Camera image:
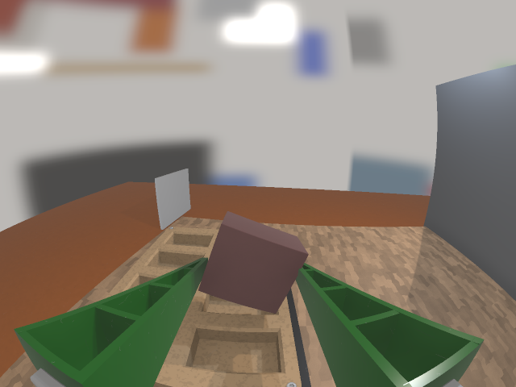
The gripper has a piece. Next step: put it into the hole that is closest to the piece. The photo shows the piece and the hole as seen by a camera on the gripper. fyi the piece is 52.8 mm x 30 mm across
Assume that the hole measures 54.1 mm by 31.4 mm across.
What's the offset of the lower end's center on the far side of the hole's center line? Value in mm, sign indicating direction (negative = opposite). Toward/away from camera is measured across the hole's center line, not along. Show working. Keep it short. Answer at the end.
Lower end at (238, 290), hole at (239, 297)
Gap along the axis ≈ 15.3 mm
Pushed straight in, it lands at (239, 305)
Its miss has a component of 7.5 px nearer to the camera
Scale that way ≈ 0.9 px/mm
Offset = 7.5 / 0.9 = 8.3 mm
So: -8.3

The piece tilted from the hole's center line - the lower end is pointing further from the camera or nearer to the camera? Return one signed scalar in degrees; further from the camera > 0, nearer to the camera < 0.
-5

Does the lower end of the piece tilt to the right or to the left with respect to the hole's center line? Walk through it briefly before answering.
Lower end at (238, 290)
30 mm back along its center line: (254, 256)
If it were straight, that would be at (237, 255)
The difference has a component of 17.2 px to the right
At about 1.58 px/mm, that's 17.2 / 1.58 = 10.9 mm
Its top leans asin(10.9 / 30) = 21° that way, so its lower end points to the left
So: left

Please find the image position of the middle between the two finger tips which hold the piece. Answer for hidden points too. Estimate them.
(249, 263)

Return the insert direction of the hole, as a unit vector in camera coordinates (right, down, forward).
[-0.02, 0.97, 0.25]
